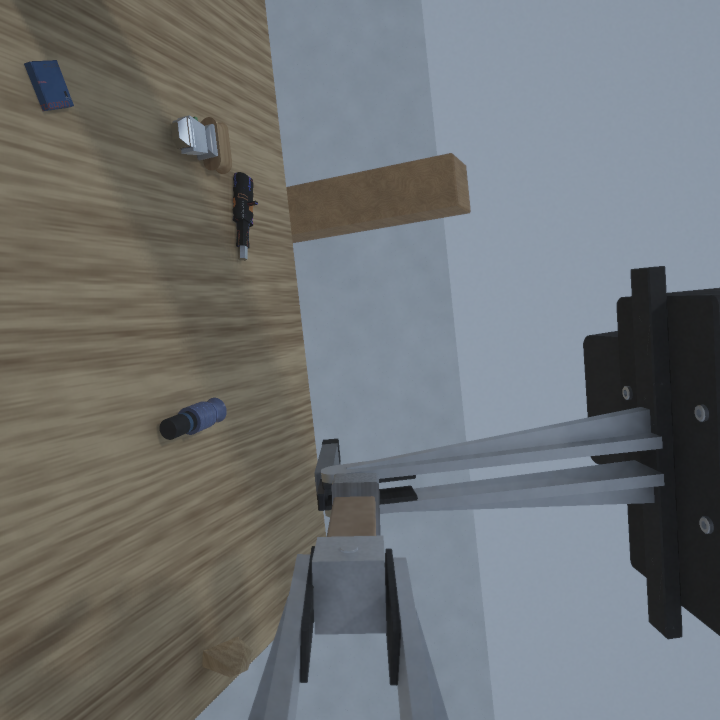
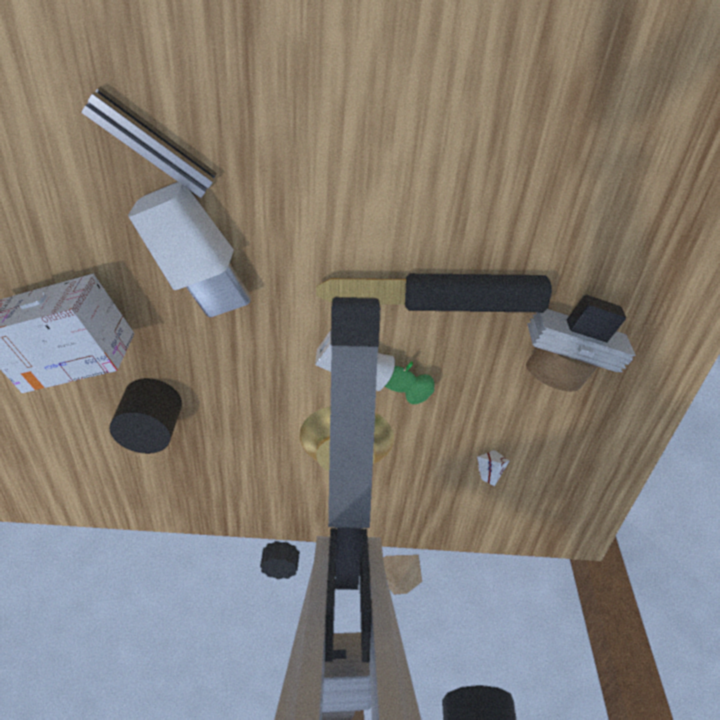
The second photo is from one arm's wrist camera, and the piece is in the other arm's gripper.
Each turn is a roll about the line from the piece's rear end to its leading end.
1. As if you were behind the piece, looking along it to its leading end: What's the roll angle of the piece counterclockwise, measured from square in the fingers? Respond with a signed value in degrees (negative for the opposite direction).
4
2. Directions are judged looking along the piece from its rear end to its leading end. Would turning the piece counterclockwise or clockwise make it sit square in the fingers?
clockwise
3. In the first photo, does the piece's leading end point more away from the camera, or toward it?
away
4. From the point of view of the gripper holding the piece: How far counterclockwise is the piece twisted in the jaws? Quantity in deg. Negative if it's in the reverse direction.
4
